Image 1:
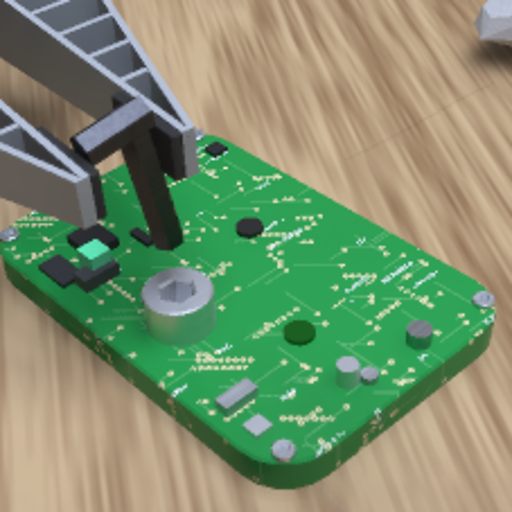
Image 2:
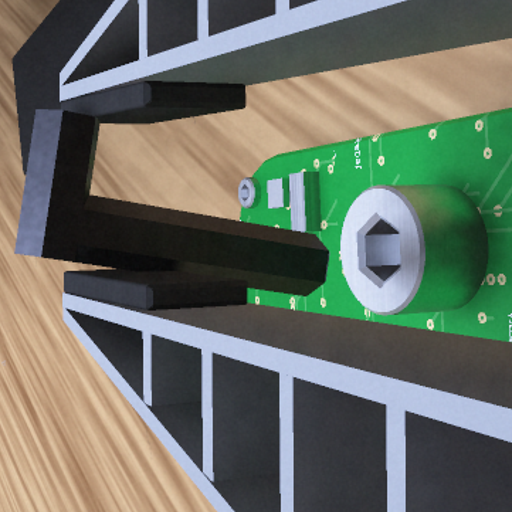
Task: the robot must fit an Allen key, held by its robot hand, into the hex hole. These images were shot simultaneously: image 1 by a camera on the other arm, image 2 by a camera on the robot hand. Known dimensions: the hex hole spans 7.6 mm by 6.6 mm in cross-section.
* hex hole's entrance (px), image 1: [177, 289]
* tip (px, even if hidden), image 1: [169, 241]
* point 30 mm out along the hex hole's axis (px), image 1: [162, 173]
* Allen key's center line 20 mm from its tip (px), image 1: [145, 169]
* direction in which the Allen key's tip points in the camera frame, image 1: [0.20, 0.62, 0.76]
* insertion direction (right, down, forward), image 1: [0.07, 0.71, 0.70]
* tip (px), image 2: [314, 265]
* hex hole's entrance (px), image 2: [378, 250]
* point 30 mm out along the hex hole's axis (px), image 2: [152, 259]
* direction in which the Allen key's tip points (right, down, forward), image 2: [0.92, 0.15, 0.37]
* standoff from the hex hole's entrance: 11.0 mm
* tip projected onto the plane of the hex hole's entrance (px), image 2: [392, 262]
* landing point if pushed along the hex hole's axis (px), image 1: [174, 281]
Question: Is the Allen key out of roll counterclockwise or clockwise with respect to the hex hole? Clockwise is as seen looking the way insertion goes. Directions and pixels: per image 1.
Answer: clockwise
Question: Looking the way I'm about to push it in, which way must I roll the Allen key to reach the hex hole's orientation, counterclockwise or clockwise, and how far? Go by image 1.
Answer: Counterclockwise, 4°.
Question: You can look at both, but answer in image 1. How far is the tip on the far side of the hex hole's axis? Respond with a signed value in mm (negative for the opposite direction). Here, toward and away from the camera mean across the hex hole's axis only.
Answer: 2.9
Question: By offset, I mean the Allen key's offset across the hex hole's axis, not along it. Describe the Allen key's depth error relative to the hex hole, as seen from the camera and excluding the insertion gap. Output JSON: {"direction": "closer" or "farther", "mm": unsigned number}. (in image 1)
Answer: {"direction": "farther", "mm": 2.9}
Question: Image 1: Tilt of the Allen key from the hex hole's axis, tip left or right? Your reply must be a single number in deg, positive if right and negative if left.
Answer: 8
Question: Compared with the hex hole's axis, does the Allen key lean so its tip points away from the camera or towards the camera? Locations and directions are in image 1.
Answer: away
